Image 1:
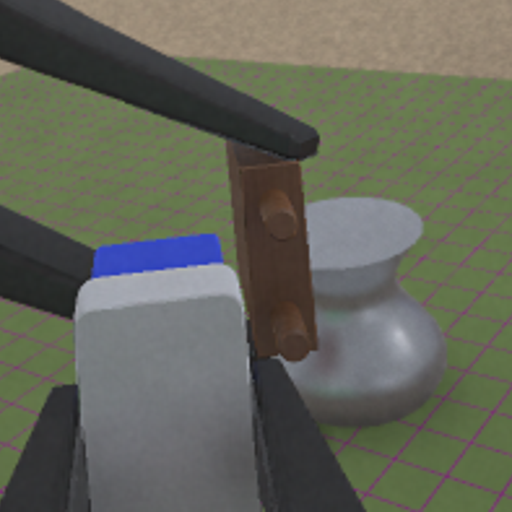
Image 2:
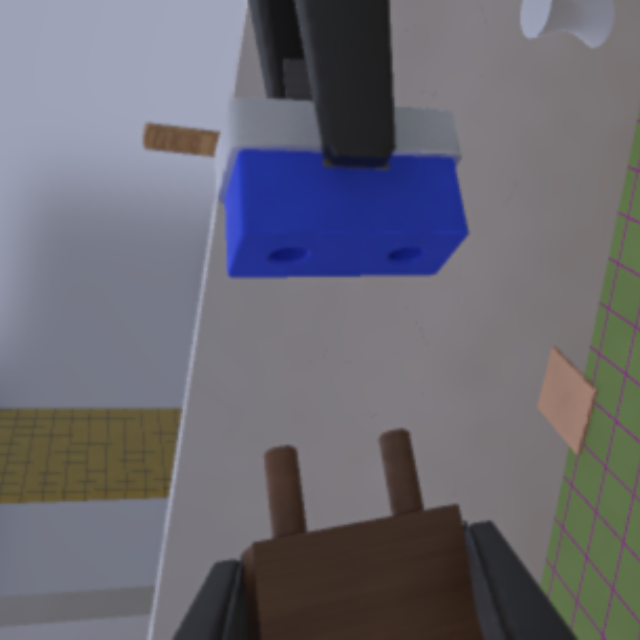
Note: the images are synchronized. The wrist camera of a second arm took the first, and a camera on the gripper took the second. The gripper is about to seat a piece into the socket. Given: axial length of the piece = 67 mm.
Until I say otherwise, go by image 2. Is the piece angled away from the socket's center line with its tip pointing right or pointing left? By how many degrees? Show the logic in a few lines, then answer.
Tip at (338, 440)
30 mm back along its center line: (366, 625)
If it were straight, that would be at (356, 627)
The difference has a component of 10.0 px right
At about 6.12 px/mm, that's 10.0 / 6.12 = 1.6 mm
Its back end leans asin(1.6 / 30) = 3° that way, so its tip points left
So: 3° left
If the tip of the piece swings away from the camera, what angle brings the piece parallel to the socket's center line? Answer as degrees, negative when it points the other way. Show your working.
If it were straight, the piece would be seen about 78° from end-on
It's seen about 79° from end-on
Its back end leans 79 - 78 = 1° farther from the camera, so its tip points closer to the camera
So: 1
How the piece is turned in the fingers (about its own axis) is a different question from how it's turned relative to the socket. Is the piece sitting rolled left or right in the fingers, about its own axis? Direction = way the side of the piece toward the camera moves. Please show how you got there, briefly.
Across its tip, its midline runs from (263, 451) to (407, 430)
Square in the fingers, that would run from (263, 456) to (411, 424)
So it's rolled about 17° right
So: Right
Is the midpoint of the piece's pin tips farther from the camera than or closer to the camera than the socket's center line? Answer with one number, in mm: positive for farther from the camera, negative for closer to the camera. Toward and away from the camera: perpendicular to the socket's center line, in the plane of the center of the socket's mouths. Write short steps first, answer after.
Image 2: tip at (338, 440), socket at (349, 256)
Image 1: tip at (288, 286), socket at (168, 370)
Let g be the gap along the axis, d the offset away from image 2's camera, and s the offset to the right in image 2
s ≈ -5.4 mm
In image 2 it looks 32.9 mm out along the axis: 0.92 g + 0.4 d + 0.01 s = 32.9
In image 1 it looks 22.0 mm across the axis (right is positive): 0.97 d - 0.23 s = 22.0
Solving: g = 26.5 mm, d = 21.4 mm
So: 21.4
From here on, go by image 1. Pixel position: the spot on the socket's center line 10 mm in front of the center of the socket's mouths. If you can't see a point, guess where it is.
(167, 339)
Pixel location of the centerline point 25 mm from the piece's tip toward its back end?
(273, 243)
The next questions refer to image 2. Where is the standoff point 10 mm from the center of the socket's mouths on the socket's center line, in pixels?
(355, 309)
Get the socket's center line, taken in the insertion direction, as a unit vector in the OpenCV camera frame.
[-0.16, -0.84, 0.52]
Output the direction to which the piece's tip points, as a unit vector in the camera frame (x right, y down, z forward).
[-0.21, -0.85, 0.49]
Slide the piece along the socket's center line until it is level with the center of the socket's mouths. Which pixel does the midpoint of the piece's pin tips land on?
(324, 303)
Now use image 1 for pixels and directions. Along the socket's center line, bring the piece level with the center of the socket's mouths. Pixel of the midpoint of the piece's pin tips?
(311, 356)
